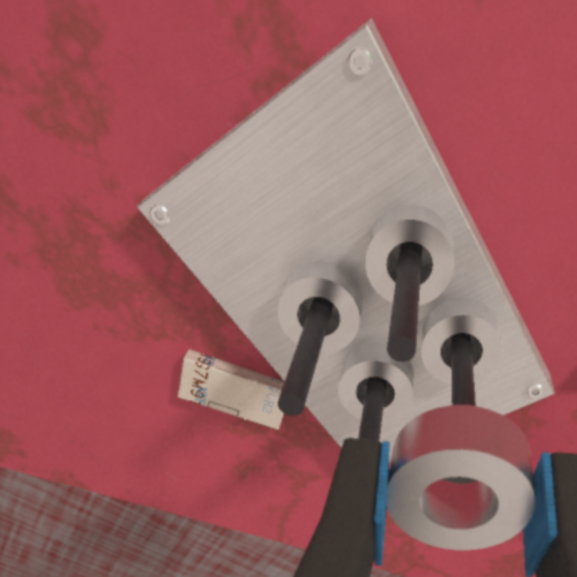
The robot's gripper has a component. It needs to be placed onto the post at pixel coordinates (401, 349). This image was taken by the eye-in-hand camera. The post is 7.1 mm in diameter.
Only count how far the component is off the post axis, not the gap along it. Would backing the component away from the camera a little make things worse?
Yes
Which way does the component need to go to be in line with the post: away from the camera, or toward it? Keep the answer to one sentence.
It needs to go toward the camera.
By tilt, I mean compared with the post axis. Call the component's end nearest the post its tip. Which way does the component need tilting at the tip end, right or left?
Left
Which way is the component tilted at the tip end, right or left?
Right
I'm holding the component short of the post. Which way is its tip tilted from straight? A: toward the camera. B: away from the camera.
A
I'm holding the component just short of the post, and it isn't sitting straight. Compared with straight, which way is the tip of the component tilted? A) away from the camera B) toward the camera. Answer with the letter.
B
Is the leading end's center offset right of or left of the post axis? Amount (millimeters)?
13.4 mm right
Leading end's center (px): (460, 458)
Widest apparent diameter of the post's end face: 30 px
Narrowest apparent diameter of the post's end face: 26 px
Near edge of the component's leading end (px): (465, 403)
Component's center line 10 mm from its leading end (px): (459, 495)
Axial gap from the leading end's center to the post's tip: 37.4 mm
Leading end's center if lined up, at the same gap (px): (391, 450)
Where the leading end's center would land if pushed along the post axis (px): (457, 355)
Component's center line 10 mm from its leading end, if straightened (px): (462, 494)
